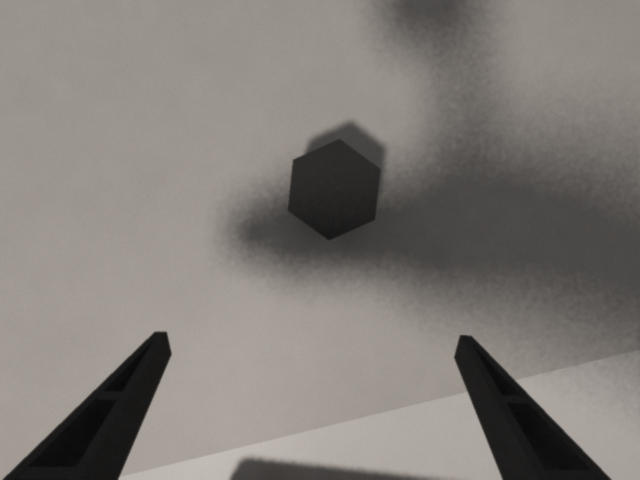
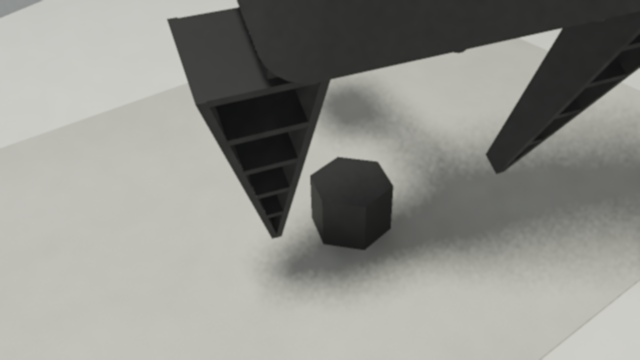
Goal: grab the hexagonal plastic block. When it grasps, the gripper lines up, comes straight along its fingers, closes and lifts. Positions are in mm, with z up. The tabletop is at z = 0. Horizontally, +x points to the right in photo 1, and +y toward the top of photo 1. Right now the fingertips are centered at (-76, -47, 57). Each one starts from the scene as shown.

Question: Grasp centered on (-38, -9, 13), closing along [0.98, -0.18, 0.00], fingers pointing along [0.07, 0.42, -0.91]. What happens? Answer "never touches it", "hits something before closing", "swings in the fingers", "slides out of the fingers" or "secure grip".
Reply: hits something before closing

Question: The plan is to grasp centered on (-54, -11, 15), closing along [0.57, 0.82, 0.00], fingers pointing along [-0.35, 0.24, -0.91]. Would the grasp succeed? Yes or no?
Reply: No

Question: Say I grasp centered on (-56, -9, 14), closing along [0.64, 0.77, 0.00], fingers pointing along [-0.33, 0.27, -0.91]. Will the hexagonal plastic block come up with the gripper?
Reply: No.

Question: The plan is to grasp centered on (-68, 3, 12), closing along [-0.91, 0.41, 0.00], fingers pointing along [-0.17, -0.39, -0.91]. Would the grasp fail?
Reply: No

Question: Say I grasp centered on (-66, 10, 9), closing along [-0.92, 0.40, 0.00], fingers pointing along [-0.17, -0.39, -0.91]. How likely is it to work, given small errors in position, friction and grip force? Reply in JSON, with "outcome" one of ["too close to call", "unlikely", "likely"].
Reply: {"outcome": "too close to call"}

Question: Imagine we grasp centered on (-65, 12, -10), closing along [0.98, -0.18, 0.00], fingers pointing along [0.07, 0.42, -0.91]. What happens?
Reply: A finger hits the table on the way in.

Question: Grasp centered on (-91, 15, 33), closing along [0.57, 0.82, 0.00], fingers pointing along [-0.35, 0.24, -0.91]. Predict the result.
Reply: The fingers miss it, and close on air.

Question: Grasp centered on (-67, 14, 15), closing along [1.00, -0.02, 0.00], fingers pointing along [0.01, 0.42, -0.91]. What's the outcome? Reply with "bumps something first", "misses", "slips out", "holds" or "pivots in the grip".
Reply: holds

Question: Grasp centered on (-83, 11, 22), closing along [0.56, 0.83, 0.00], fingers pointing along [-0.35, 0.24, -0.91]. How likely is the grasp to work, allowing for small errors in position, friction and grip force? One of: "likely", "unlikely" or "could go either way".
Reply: unlikely

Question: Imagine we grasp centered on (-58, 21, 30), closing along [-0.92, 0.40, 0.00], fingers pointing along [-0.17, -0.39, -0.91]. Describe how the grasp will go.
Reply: The fingers miss it, and close on air.

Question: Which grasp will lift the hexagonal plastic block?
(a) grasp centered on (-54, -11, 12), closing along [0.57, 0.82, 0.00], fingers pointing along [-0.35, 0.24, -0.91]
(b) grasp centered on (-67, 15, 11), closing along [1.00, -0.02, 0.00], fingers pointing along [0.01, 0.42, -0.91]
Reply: (b)
